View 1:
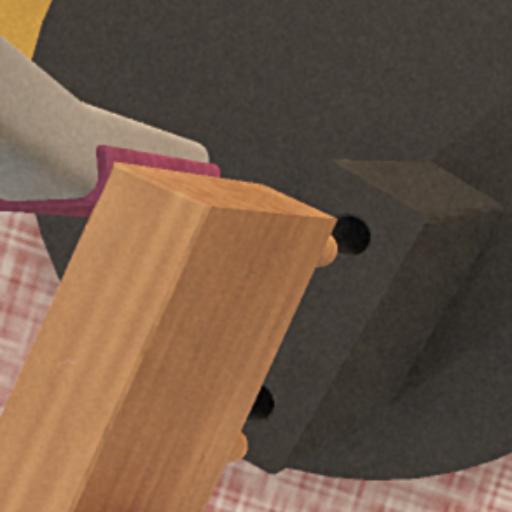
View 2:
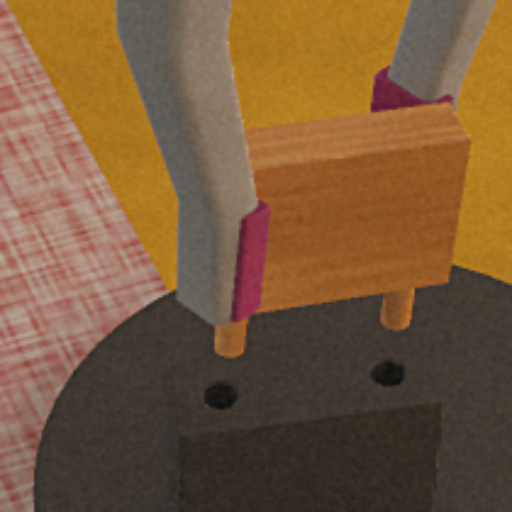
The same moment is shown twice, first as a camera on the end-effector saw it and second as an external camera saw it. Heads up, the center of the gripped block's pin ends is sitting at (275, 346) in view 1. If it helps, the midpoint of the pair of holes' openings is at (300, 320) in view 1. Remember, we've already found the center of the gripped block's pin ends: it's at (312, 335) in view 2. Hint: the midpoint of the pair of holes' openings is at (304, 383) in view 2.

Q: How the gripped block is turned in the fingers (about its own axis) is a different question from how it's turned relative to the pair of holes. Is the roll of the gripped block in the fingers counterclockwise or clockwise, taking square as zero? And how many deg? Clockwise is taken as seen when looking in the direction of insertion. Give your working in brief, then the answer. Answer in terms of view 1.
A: Across its leading end, its midline runs from (223, 460) to (327, 232)
Square in the fingers, that would run from (285, 471) to (265, 220)
So it's rolled about 28° clockwise
Final answer: 28° clockwise
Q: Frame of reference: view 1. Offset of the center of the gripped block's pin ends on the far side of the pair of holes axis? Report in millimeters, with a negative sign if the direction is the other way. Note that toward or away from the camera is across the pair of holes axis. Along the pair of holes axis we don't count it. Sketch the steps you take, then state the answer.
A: View 1: leading end at (275, 346), pair of holes at (300, 320)
View 2: leading end at (312, 335), pair of holes at (304, 383)
Let g be the gap along the axis, d the offset away from view 1's camera, and s the offset downward in view 1
s ≈ 2.7 mm
In view 1 it looks 4.6 mm out along the axis: 0.4 g + 0.91 d - 0.01 s = 4.6
In view 2 it looks 9.0 mm out along the axis: 0.68 g + 0.31 d - 0.66 s = 9.0
Solving: g = 16.9 mm, d = -2.4 mm
Final answer: -2.4
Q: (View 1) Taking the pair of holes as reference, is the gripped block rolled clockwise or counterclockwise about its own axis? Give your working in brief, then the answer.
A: Across its leading end, its midline runs from (223, 460) to (327, 232)
Matched to the pair of holes, that would run from (210, 453) to (340, 239)
So it's rolled about 7° counterclockwise
Final answer: Counterclockwise
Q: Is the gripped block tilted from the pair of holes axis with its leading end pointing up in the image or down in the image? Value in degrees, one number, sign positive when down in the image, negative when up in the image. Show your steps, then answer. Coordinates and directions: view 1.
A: Leading end at (275, 346)
30 mm back along its center line: (166, 364)
If it were straight, that would be at (169, 384)
The difference has a component of 20.3 px up in the image
At about 8.04 px/mm, that's 20.3 / 8.04 = 2.5 mm
Its tail end leans asin(2.5 / 30) = 5° that way, so its leading end points down in the image
Final answer: 5
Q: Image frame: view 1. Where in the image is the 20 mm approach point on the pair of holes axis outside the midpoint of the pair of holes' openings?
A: (243, 338)
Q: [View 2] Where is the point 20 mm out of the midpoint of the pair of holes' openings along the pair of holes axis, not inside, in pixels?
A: (308, 311)
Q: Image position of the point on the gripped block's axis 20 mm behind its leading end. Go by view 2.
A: (323, 256)
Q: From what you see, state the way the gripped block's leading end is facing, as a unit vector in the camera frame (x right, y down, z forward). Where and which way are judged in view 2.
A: [-0.13, 0.77, 0.62]
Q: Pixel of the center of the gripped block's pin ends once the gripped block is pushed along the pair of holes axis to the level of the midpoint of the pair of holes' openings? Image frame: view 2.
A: (309, 397)
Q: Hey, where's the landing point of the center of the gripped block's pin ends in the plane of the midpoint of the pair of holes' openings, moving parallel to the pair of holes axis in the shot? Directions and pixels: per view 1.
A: (320, 330)
